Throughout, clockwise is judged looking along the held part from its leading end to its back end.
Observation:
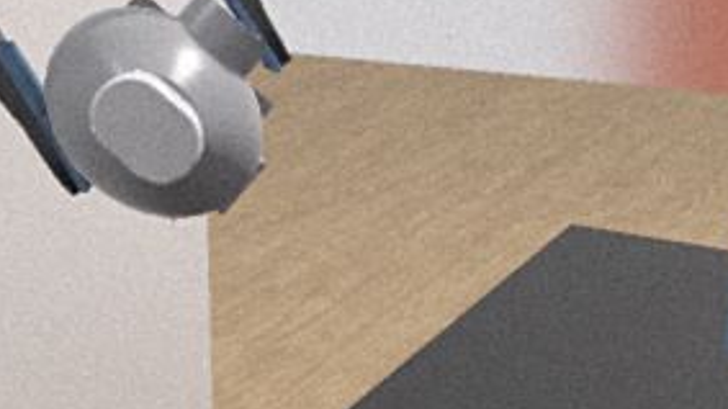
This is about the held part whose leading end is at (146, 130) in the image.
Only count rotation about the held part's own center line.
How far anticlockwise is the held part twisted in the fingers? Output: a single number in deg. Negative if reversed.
17

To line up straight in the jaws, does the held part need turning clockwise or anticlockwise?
clockwise
